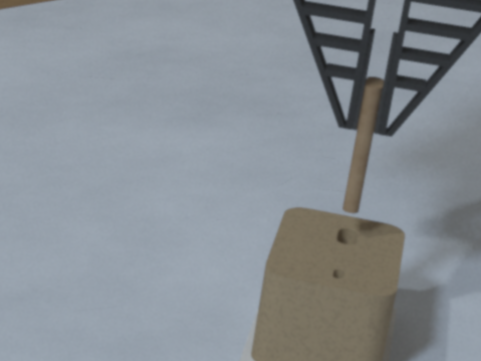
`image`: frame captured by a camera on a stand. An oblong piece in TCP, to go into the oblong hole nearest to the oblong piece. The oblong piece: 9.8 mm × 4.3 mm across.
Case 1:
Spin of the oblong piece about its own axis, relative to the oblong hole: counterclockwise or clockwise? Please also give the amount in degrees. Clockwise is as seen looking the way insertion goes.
counterclockwise, 1°
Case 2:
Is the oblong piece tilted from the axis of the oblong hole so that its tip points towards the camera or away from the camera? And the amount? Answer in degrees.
0°
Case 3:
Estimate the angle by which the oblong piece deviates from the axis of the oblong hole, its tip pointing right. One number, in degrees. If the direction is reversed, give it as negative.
0
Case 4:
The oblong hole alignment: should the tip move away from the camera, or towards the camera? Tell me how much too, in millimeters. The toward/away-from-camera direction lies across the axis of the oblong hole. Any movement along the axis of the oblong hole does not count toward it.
towards, 1.9 mm
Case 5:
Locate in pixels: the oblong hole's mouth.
(347, 236)
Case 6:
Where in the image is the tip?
(351, 206)
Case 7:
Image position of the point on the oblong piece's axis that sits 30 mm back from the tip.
(371, 98)
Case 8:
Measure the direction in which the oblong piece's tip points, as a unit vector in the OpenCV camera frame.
[-0.11, 0.90, 0.42]
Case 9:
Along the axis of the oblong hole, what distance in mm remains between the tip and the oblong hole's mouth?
7.8 mm
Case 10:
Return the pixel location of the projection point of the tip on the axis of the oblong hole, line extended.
(352, 209)
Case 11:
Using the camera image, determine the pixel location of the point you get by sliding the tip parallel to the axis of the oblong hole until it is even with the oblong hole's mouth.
(346, 232)
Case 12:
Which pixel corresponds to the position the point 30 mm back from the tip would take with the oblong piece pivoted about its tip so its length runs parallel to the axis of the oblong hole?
(371, 98)
